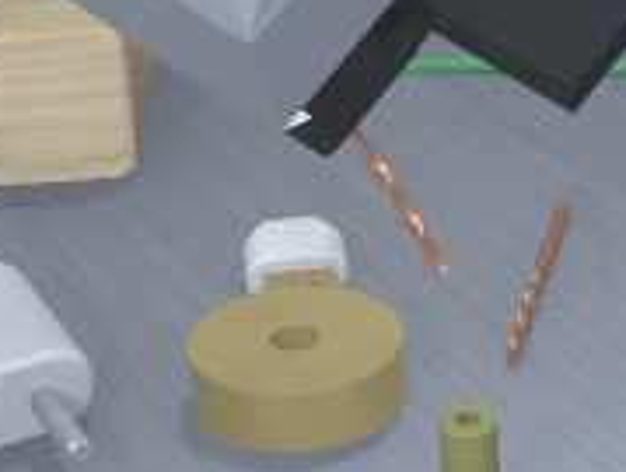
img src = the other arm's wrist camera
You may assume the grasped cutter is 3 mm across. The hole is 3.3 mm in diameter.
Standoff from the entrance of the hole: 21.3 mm
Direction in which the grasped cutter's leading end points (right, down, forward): [0.54, 0.84, 0.10]
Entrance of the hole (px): (468, 418)
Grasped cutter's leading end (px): (442, 270)
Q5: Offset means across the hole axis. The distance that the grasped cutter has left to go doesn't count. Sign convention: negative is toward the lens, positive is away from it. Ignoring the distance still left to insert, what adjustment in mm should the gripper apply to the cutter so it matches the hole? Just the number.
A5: -1.7
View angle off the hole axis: 57°
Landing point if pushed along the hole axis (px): (448, 412)
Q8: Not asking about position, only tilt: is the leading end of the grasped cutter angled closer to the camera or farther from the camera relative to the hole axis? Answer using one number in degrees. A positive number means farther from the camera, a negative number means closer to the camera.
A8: -19
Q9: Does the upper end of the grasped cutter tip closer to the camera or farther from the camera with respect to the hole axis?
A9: Farther
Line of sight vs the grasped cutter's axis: 82°
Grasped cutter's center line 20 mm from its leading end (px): (359, 136)
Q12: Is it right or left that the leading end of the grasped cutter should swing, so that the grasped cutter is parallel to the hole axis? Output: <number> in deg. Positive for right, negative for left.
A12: -29
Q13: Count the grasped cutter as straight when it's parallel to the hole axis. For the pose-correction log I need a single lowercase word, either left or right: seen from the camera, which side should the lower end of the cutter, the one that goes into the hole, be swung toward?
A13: left
